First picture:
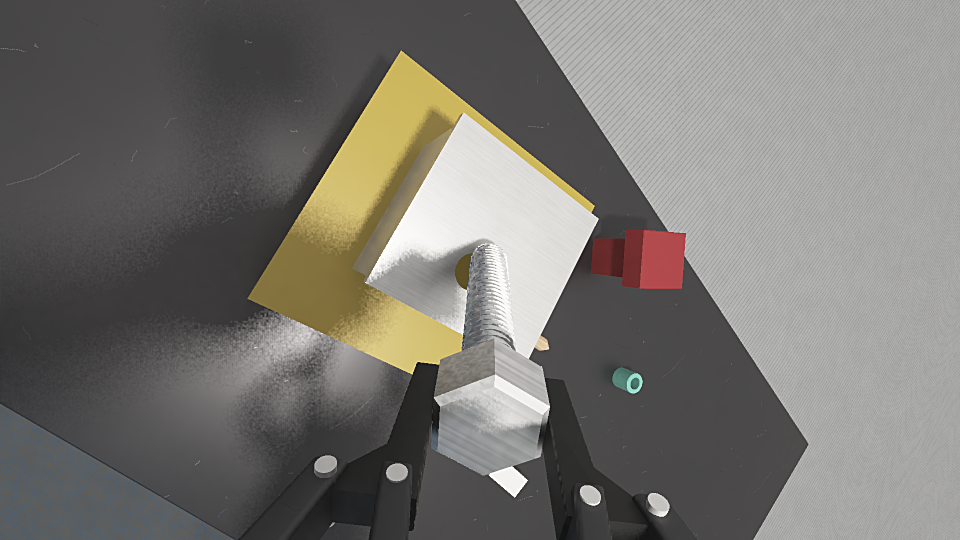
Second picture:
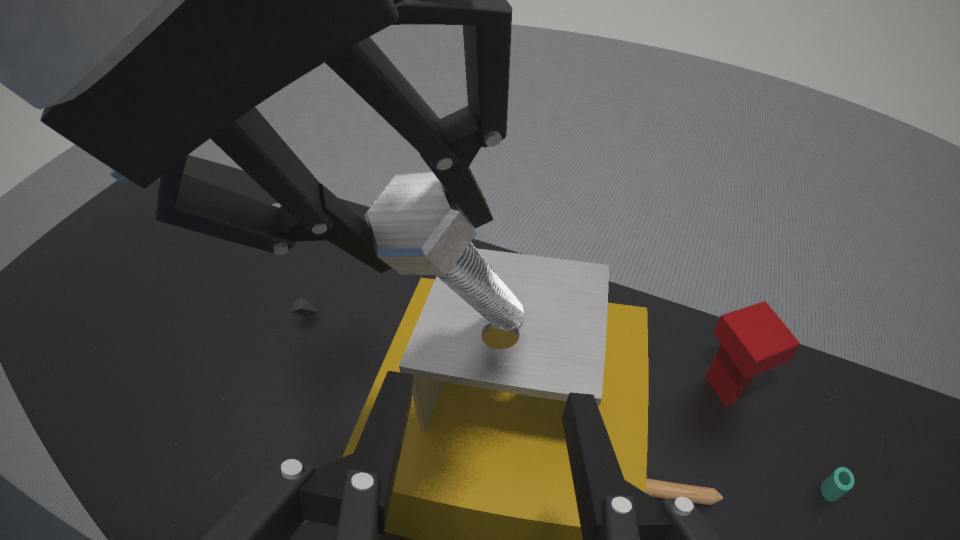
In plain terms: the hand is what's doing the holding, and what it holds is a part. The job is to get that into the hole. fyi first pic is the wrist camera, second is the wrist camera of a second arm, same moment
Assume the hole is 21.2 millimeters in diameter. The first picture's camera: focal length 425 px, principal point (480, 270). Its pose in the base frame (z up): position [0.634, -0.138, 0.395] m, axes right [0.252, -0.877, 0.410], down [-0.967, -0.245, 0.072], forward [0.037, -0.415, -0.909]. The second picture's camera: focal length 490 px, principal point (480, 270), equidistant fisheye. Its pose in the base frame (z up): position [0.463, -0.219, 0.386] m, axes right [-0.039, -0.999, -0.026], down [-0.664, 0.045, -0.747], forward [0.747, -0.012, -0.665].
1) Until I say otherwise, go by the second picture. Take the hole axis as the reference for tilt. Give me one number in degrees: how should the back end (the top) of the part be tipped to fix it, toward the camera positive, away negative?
-27.3°
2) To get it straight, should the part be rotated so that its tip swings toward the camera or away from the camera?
Toward the camera
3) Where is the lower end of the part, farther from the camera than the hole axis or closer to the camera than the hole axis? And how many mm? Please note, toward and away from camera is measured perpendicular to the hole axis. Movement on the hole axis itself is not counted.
9.1 mm farther
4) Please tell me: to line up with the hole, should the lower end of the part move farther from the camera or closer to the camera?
Closer
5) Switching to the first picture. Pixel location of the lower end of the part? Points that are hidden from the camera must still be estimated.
(488, 259)
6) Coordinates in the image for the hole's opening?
(472, 272)
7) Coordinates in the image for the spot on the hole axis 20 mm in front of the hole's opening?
(488, 275)
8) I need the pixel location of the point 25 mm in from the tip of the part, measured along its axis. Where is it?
(488, 278)
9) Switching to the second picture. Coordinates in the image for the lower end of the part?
(507, 314)
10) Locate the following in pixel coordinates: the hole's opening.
(500, 334)
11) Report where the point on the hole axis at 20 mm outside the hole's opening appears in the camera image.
(500, 309)
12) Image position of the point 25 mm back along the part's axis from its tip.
(494, 301)
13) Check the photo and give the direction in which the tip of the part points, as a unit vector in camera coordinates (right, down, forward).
[0.31, 0.35, 0.89]
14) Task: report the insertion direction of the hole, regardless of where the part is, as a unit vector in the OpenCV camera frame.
[0.03, 0.75, 0.66]
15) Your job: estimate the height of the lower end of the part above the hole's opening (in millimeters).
6.8
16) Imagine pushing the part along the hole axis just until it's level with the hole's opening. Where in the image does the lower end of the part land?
(506, 322)
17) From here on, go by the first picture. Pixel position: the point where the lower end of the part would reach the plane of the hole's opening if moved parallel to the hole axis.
(483, 258)
